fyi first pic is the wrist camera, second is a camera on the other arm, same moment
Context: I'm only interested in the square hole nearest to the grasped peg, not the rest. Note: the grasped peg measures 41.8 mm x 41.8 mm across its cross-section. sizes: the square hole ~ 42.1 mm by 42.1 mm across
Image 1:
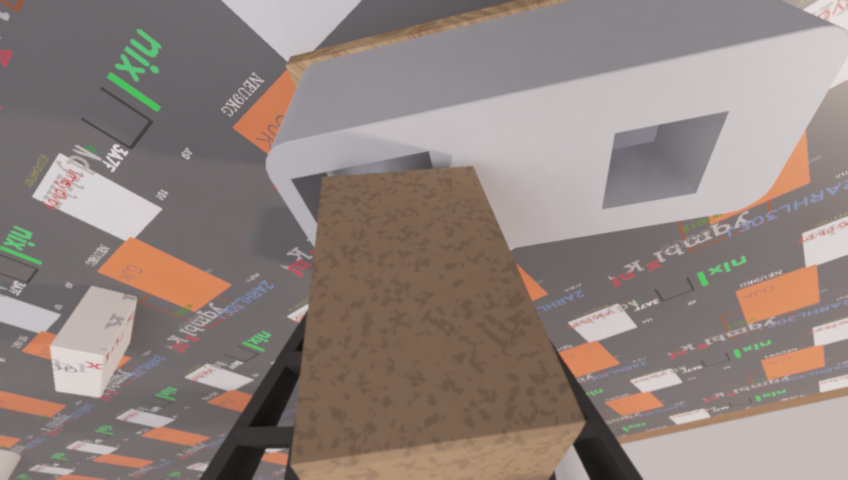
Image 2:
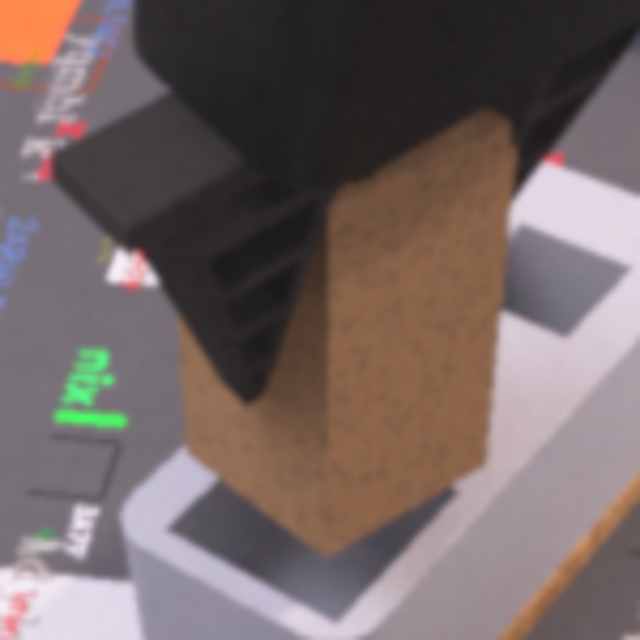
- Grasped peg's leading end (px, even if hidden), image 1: (402, 226)
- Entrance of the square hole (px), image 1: (379, 216)
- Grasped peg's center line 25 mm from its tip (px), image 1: (410, 286)
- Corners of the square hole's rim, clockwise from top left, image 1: (290, 179), (428, 150), (452, 247), (341, 266)
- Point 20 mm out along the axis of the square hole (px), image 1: (376, 263)
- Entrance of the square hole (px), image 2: (312, 510)
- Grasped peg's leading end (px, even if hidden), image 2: (335, 463)
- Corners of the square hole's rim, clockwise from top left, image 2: (163, 529), (291, 408), (460, 491), (336, 624)
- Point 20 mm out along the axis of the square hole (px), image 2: (310, 437)
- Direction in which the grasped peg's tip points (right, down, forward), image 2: [0.02, 0.72, 0.69]
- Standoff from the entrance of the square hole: 6.7 mm
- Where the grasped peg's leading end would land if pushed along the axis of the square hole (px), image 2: (335, 487)
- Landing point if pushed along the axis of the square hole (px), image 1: (402, 212)
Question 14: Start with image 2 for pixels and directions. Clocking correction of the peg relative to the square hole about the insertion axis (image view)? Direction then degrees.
CCW 12.3 deg
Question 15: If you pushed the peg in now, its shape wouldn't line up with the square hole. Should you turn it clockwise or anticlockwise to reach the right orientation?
Turn it anticlockwise.
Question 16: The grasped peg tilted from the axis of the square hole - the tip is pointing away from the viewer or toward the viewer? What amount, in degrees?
7.3° toward
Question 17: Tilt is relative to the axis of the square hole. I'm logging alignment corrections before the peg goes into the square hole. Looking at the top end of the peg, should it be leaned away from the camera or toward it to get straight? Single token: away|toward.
toward
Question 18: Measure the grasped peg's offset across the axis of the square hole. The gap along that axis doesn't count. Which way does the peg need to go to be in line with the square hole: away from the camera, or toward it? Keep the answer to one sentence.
It needs to go toward the camera.
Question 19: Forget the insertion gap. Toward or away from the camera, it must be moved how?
Toward the camera
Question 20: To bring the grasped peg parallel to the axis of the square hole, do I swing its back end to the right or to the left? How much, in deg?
1.3° left
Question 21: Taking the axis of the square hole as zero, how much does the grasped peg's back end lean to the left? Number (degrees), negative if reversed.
-1.3
